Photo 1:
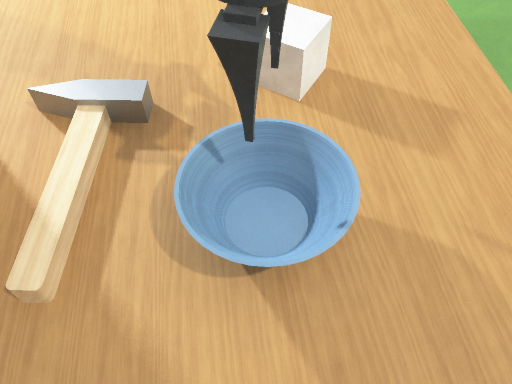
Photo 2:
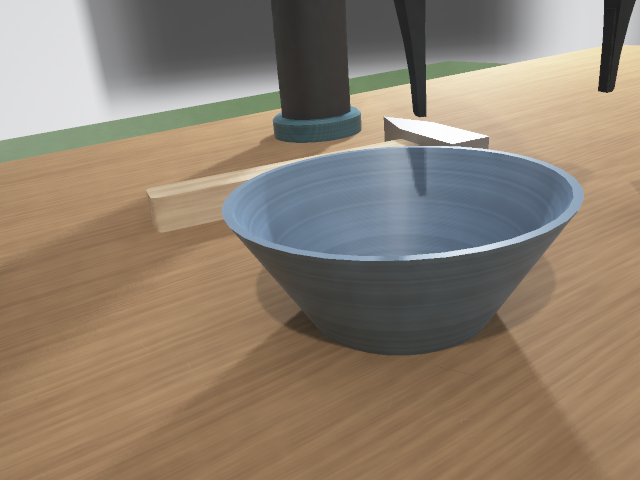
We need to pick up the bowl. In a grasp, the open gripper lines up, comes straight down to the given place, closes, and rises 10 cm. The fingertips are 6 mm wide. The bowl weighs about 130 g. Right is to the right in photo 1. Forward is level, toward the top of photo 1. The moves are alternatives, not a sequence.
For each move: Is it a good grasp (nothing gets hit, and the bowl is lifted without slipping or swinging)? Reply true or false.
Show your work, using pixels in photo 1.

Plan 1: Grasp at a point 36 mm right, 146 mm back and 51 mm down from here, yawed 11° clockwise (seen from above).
Open fingertips: (294, 356) and (336, 251)
Their height above the table: 27 mm
Way in: a finger hits the bowl at (344, 233).
Answer: false

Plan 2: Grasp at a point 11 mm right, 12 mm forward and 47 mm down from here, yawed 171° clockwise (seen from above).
Open fingertips: (271, 167) and (277, 100)
Their height above the table: 31 mm
Way in: clear.
The fingers overlap it by 23 mm from their tips.
Width at the pads: 19 mm
Once gripped, the pads press on it about 20° from head-on.
Weight: about 130 g
Center of mass: (266, 206), 60 mm horizontally from the middle of where it's gripped
That's more twist than the pads can resist.
Answer: false
